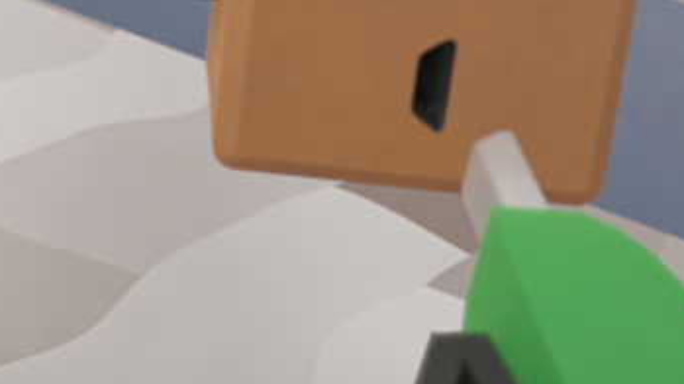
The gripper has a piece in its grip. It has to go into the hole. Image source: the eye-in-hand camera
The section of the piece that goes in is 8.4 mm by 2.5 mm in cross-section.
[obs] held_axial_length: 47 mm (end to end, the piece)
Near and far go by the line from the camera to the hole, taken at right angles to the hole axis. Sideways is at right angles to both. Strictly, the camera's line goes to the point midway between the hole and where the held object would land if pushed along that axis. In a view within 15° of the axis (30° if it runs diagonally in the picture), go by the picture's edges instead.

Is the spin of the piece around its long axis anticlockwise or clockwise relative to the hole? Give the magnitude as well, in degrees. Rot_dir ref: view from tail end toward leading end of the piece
clockwise, 1°
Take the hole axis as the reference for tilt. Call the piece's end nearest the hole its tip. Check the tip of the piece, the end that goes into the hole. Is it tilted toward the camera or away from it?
Toward the camera
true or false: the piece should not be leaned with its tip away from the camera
false
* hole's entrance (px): (432, 85)
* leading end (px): (480, 166)
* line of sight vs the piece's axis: 36°
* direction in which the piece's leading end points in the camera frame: [-0.02, -0.46, 0.89]
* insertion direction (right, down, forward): [0.06, -0.23, 0.97]
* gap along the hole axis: 24 mm
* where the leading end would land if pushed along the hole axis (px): (432, 84)
